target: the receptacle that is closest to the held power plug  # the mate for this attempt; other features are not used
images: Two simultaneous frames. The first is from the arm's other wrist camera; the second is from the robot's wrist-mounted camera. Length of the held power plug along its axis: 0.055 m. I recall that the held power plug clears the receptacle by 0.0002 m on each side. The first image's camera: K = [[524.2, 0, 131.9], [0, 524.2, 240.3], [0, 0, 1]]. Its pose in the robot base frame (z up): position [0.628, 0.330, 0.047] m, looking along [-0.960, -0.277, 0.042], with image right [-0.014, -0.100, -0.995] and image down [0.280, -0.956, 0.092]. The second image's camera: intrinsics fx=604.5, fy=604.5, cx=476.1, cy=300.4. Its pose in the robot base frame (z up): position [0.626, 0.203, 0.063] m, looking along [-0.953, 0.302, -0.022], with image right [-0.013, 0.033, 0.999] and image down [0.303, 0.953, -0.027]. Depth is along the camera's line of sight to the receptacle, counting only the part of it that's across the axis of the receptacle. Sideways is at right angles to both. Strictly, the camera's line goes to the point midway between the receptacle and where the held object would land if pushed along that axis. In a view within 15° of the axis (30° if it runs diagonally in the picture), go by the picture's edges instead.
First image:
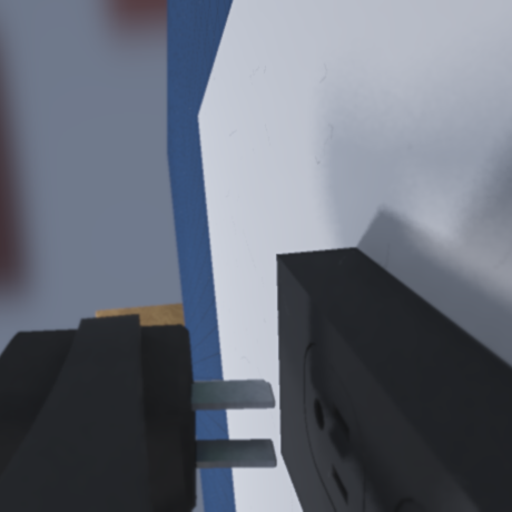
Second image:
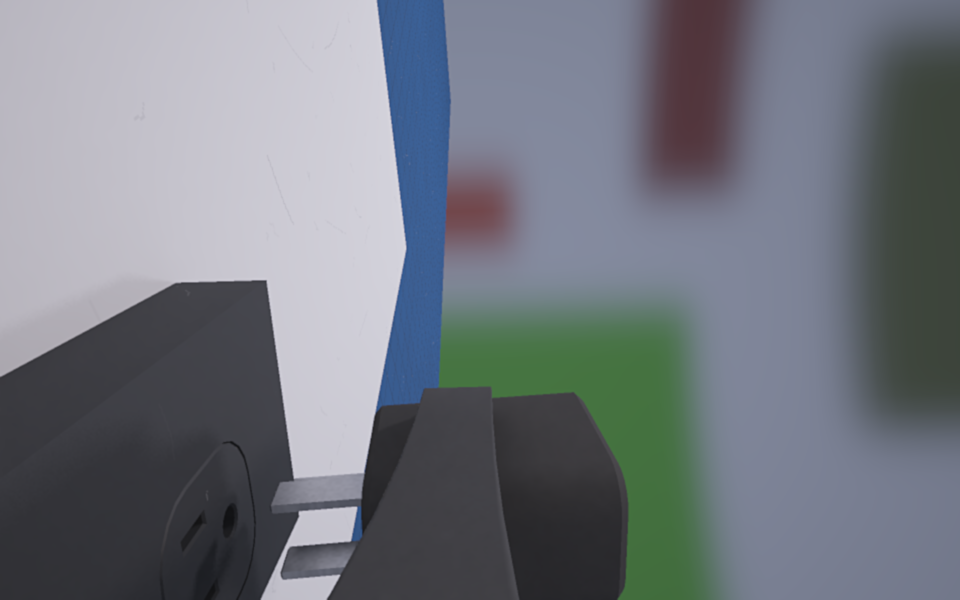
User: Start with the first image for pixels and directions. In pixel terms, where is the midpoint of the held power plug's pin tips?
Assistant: [270, 407]
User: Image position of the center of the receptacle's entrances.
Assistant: [329, 433]
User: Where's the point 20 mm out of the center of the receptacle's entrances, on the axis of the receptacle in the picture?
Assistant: [217, 442]
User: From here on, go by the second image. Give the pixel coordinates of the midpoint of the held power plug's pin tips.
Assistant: [286, 511]
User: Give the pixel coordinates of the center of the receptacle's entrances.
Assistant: [215, 545]
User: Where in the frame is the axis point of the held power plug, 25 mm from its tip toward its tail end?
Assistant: [430, 499]
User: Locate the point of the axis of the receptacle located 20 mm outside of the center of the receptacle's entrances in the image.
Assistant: [340, 542]
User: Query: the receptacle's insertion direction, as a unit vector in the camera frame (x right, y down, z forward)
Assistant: [-1.00, 0.03, 0.02]
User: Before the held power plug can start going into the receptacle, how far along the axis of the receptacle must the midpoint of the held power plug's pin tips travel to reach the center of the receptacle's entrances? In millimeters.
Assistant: 8.5 mm
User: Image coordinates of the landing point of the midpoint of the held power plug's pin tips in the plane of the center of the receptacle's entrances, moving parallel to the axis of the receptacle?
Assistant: [237, 512]
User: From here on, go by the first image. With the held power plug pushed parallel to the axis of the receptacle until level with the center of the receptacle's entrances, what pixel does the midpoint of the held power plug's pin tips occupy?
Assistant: [314, 404]
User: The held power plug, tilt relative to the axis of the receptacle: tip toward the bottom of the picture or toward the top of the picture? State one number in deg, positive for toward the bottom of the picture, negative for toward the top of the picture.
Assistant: 3
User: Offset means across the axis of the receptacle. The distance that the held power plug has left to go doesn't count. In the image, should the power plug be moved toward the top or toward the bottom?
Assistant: Bottom
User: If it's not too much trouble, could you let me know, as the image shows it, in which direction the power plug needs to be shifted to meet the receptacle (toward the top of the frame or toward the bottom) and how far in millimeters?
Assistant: Toward the bottom of the frame, 5.4 mm
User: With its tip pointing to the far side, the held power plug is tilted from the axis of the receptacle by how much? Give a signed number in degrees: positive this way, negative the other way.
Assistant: -5
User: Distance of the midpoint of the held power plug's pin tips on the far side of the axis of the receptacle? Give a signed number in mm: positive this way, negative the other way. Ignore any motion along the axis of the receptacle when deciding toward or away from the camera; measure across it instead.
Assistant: 6.7
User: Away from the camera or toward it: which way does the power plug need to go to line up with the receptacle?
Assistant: toward
